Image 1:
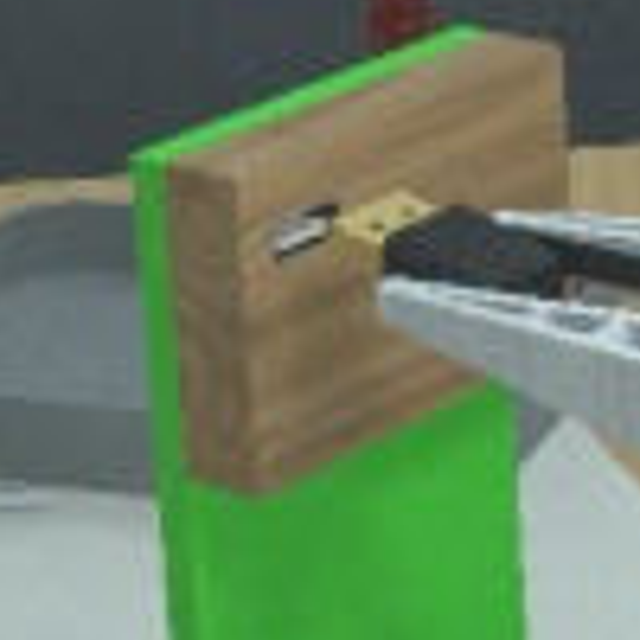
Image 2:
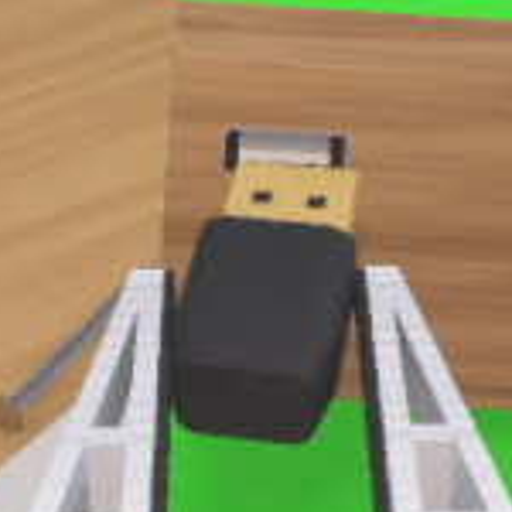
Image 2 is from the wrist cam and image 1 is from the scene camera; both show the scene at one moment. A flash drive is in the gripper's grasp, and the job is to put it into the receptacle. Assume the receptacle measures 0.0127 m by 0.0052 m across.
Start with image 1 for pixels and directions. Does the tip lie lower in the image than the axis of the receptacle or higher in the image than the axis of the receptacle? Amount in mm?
2.9 mm higher
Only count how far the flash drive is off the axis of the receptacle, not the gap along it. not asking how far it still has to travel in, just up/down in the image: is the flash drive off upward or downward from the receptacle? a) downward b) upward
b
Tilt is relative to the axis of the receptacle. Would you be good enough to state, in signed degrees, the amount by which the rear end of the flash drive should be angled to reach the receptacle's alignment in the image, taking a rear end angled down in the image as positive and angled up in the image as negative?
-10°
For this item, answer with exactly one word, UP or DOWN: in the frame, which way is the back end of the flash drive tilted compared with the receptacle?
DOWN
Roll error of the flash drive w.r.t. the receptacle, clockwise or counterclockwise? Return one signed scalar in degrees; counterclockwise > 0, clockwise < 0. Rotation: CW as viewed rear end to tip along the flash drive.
+5
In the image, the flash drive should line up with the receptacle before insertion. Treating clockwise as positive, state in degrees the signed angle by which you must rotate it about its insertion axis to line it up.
+5°
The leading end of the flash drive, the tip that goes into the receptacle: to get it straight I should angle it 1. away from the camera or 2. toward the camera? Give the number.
2
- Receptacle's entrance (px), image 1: (306, 230)
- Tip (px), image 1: (365, 220)
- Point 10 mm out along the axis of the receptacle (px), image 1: (363, 243)
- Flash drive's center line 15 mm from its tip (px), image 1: (440, 259)
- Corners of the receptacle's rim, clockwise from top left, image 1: (271, 225), (337, 197), (339, 235), (274, 263)
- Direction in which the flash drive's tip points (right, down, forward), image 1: [-0.63, -0.17, 0.76]
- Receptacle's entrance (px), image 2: (285, 154)
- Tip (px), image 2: (298, 182)
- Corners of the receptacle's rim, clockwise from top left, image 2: (226, 129), (347, 136), (342, 178), (223, 171)
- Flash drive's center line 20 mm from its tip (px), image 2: (265, 315)
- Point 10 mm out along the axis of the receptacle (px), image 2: (287, 206)
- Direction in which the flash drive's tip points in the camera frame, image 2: [0.19, -0.62, 0.76]
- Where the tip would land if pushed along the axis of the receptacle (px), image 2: (295, 131)
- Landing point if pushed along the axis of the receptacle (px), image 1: (308, 207)
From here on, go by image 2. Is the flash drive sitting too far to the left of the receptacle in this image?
No
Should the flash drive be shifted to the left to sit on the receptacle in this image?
Yes
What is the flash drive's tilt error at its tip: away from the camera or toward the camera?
The tip is off by 5° toward the camera.
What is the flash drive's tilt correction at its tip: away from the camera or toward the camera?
The tip needs 5° away from the camera.
